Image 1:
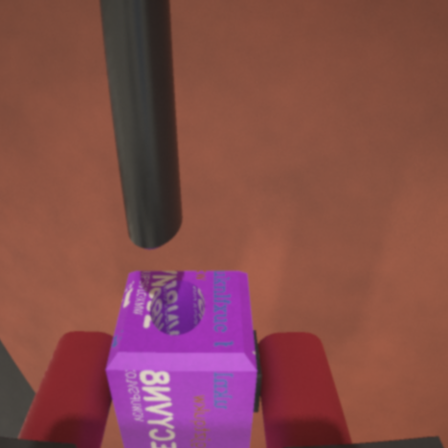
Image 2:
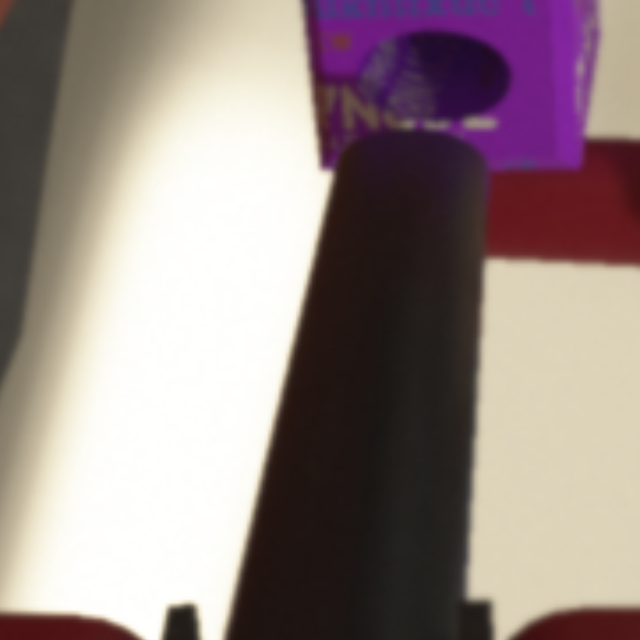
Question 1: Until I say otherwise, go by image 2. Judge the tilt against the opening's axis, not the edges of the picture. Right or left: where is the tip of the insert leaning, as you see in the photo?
left
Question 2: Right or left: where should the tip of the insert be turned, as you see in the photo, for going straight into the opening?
right
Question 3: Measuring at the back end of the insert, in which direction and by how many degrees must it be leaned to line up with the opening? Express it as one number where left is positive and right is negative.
+5°
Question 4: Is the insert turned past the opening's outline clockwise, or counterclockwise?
clockwise
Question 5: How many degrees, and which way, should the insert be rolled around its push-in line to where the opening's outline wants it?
4° counterclockwise.
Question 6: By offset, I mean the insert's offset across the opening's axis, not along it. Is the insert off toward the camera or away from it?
away
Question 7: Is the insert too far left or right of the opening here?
right
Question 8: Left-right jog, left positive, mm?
1.1 mm
